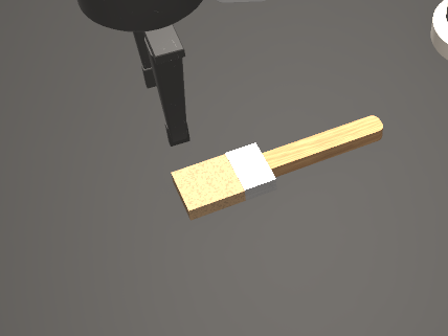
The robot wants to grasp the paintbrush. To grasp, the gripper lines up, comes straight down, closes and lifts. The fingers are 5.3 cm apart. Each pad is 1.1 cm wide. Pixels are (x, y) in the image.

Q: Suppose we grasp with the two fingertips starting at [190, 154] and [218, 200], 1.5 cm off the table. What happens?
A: The fingers miss it, and close on air.
